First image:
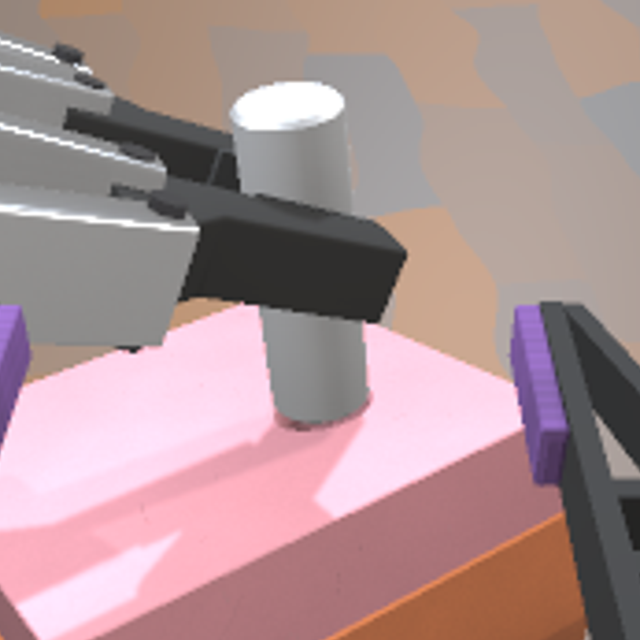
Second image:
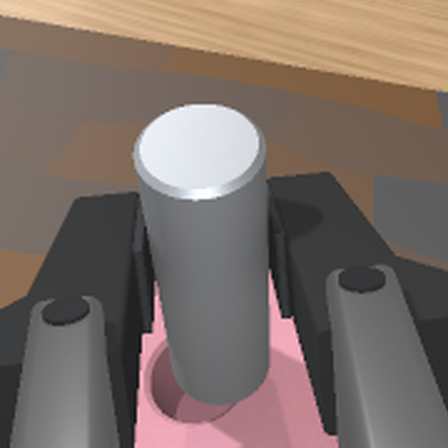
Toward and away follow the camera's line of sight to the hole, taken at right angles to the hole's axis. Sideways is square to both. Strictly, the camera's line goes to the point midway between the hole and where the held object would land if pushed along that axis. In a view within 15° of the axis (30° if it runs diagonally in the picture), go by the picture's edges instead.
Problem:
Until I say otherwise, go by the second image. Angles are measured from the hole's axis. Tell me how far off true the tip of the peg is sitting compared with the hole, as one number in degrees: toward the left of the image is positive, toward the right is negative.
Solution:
10°

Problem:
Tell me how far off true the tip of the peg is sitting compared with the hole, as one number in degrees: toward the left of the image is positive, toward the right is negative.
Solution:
10°

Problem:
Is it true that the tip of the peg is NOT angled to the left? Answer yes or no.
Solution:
no

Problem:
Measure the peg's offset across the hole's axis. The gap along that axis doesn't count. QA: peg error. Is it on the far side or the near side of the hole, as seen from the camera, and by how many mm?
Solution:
Near side, 2.7 mm

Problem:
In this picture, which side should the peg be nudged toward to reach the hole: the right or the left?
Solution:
It should be nudged toward the left.
